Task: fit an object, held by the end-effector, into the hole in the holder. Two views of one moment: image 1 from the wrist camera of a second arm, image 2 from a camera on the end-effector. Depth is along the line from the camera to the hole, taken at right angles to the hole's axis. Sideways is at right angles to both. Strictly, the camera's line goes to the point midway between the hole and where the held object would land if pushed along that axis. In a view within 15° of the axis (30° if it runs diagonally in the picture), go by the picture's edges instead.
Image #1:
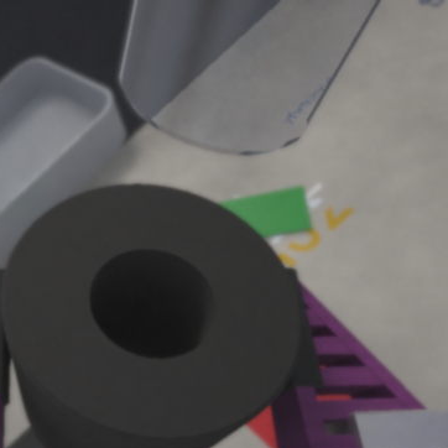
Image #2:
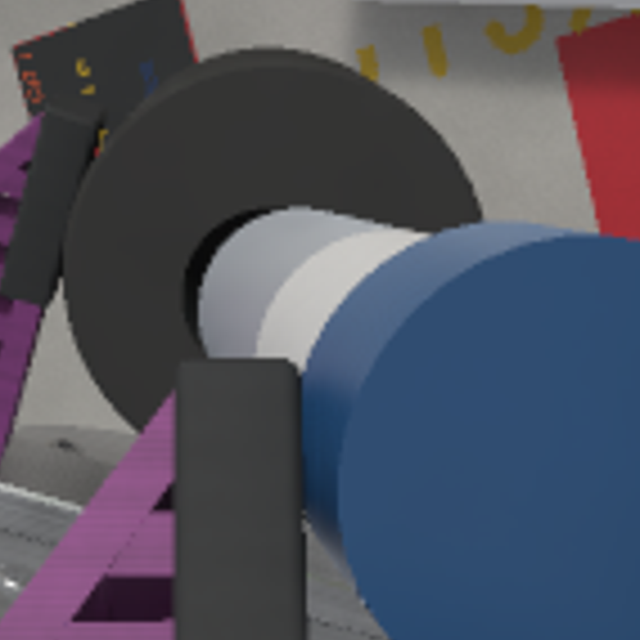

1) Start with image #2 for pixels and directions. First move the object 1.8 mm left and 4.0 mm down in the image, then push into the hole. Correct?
No. Swing the object's tail end 8° left and 5° down in the image, pivoting on its tip. Then make that move, and push it straight in.
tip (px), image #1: (209, 105)
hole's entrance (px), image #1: (153, 299)
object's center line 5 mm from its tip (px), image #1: (231, 47)
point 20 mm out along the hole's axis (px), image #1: (189, 201)
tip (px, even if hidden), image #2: (298, 310)
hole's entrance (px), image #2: (271, 297)
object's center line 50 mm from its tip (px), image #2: (447, 401)
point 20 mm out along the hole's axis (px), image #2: (276, 336)
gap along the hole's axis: 28.1 mm
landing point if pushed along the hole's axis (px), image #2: (287, 259)
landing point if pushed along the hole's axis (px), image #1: (152, 275)
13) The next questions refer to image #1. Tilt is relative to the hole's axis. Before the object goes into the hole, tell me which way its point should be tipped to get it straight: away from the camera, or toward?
Away
